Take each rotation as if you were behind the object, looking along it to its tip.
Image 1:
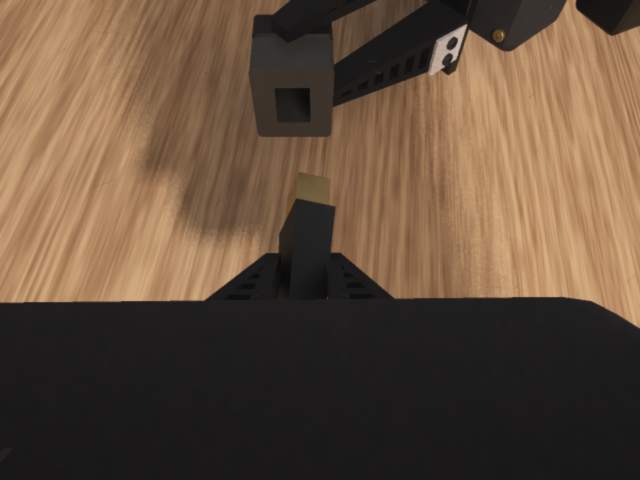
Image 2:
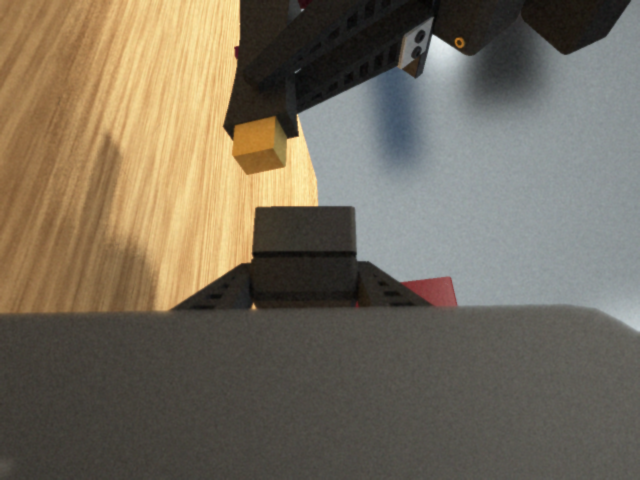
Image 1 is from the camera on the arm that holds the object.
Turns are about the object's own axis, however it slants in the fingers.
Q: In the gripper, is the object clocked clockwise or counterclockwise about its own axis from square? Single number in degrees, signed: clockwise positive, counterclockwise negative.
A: 16.1
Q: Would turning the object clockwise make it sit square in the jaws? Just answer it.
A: no
